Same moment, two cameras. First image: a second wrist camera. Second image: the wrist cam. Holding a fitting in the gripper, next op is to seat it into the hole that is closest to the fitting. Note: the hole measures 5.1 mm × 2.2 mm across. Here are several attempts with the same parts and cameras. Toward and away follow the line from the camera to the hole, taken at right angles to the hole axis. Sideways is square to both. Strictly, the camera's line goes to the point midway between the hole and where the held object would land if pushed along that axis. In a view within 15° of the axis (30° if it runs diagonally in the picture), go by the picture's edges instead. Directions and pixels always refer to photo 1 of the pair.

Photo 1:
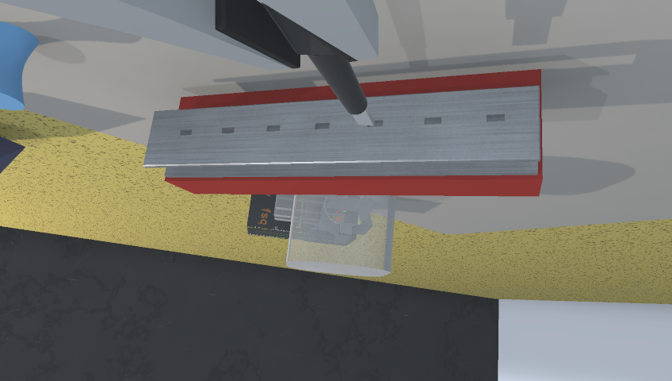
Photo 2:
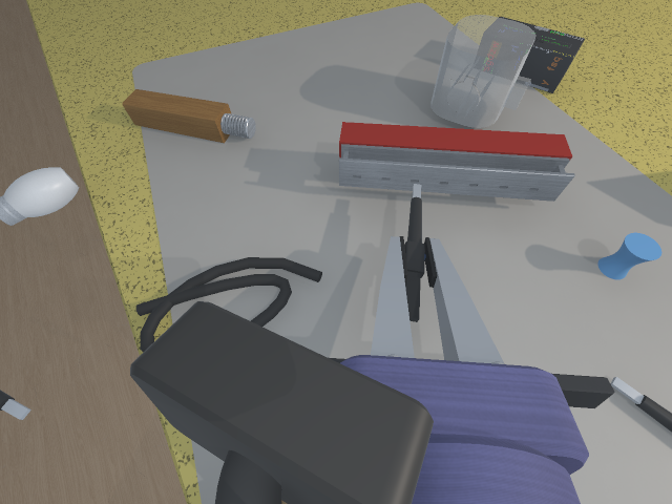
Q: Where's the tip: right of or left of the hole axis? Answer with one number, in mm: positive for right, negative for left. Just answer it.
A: -1.3

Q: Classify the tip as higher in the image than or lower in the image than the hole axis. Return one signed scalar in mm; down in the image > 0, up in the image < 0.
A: 1.8

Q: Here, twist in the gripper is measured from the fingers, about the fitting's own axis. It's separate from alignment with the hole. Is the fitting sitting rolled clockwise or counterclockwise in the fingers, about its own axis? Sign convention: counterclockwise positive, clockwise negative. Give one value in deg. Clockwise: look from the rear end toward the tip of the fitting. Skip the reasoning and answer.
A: -5

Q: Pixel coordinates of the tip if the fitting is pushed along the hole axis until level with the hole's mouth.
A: [371, 129]

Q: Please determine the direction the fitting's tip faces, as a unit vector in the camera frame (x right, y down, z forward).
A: [0.29, 0.27, 0.92]

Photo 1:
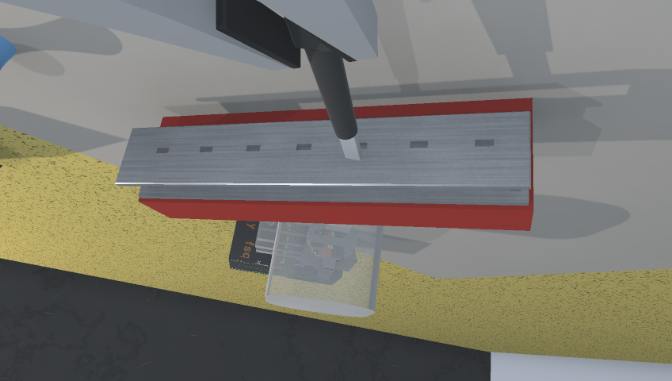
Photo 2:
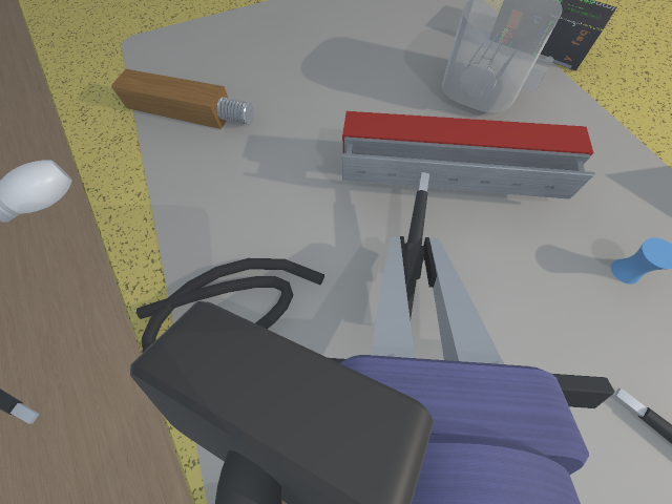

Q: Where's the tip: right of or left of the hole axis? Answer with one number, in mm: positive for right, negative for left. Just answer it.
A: -3.0

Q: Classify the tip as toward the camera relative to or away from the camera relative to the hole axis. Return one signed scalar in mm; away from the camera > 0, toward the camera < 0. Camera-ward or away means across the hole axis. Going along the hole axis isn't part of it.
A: -2.7

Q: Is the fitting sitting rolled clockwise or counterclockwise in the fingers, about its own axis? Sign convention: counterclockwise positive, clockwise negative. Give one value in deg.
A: -10

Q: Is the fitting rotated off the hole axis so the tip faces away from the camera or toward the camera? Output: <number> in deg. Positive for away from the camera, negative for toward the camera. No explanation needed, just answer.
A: -5

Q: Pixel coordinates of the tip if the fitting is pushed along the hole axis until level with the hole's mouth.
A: [354, 157]

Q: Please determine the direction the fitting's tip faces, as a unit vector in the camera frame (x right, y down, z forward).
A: [0.20, 0.51, 0.83]

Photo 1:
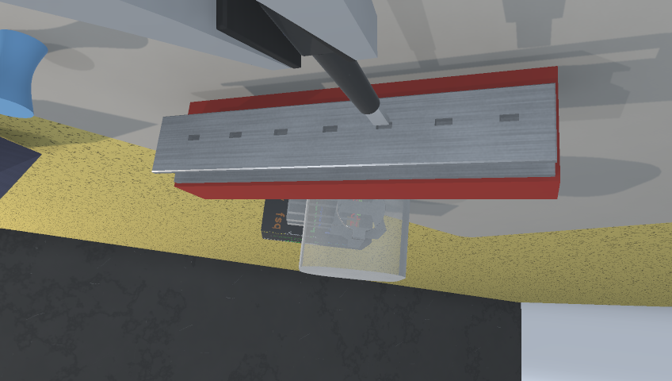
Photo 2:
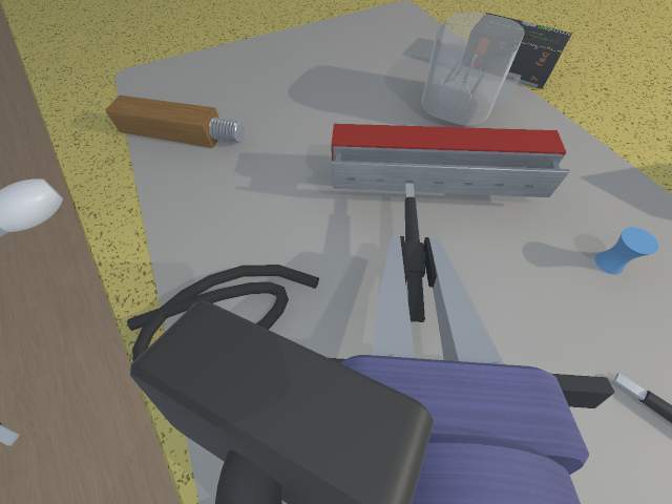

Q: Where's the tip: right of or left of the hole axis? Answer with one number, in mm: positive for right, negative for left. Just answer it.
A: 0.0

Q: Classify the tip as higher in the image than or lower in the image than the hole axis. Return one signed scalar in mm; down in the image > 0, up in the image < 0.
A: 0.0

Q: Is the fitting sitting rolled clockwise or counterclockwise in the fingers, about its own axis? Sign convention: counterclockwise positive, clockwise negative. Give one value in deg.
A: 0

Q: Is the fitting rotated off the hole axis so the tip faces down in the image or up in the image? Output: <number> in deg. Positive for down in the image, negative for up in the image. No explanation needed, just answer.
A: 0

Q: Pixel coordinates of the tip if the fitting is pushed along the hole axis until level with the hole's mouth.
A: [384, 125]

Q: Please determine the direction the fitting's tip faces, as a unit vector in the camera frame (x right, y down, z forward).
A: [0.37, 0.27, 0.89]

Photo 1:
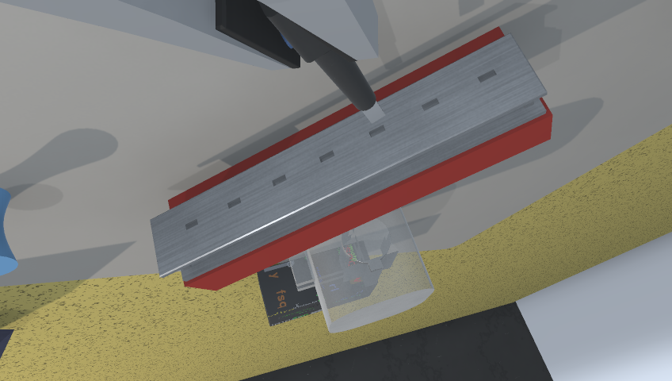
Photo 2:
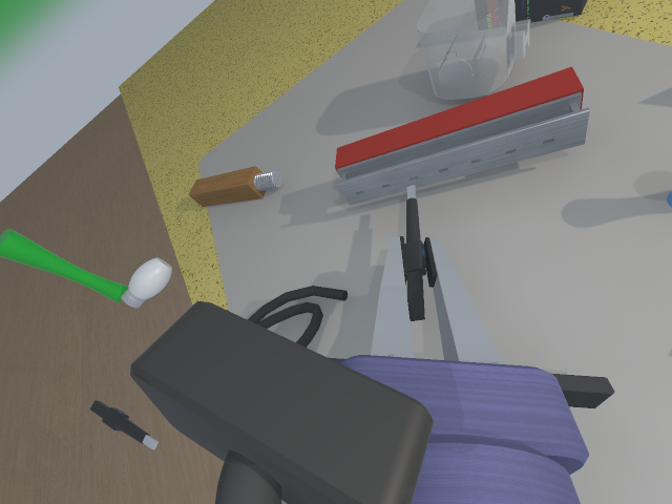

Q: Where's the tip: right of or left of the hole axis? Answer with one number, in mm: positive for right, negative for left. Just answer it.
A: 1.6

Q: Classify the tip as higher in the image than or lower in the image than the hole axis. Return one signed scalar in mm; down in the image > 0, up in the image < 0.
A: -2.4

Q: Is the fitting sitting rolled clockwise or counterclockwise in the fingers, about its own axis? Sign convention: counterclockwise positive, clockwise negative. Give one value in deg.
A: 31

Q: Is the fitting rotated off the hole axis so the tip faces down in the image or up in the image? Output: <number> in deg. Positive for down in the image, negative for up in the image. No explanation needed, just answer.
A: -2

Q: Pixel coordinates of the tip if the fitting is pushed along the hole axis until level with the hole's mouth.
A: [381, 123]

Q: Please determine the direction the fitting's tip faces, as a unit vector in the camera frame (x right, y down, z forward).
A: [0.35, 0.23, 0.91]

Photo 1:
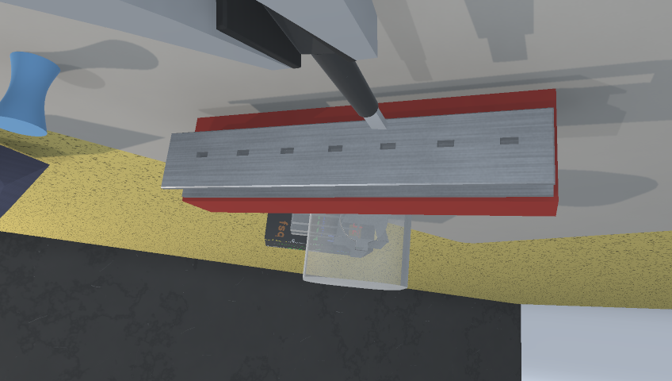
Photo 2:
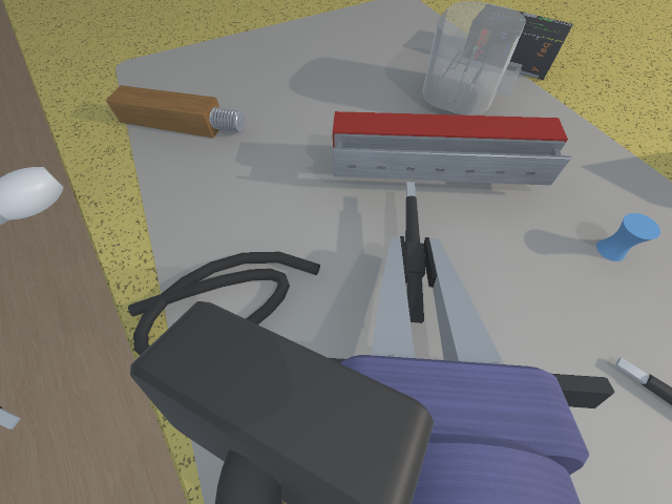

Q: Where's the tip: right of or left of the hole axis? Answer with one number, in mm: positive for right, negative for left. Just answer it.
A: 0.1

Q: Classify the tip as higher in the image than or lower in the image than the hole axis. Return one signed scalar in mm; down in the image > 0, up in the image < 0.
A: -3.0

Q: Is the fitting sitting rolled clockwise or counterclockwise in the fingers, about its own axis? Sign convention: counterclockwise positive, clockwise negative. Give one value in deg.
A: -6

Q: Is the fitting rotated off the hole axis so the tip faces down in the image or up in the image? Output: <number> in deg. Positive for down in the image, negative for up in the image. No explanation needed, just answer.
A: 2

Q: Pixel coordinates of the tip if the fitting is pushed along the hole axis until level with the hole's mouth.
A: [387, 137]

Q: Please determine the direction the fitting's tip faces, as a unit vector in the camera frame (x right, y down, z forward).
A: [0.36, 0.30, 0.88]

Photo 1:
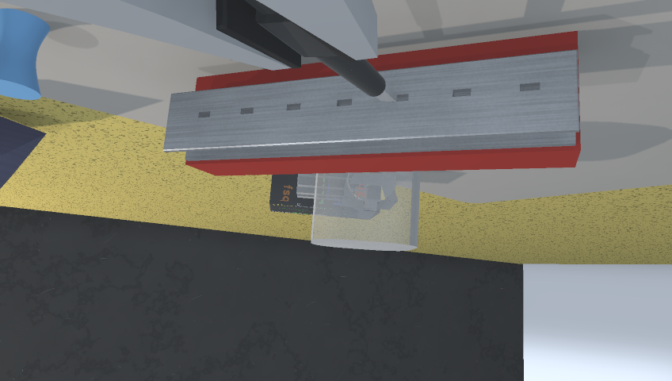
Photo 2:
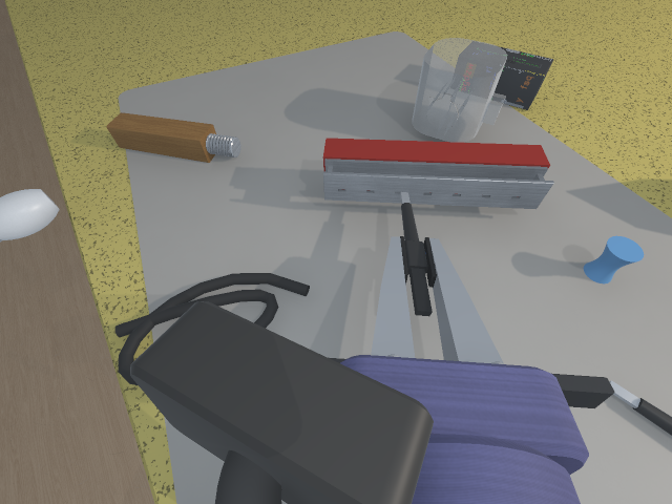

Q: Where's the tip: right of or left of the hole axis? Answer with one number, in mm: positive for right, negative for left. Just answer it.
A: -3.3

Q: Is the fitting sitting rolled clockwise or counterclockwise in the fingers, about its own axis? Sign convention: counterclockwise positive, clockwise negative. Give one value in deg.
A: -6

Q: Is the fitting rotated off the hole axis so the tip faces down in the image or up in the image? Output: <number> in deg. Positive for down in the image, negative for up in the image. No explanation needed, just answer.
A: -5

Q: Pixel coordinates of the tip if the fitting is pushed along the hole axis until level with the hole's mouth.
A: [389, 98]

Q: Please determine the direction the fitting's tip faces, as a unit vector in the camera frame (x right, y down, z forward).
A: [0.42, 0.10, 0.90]
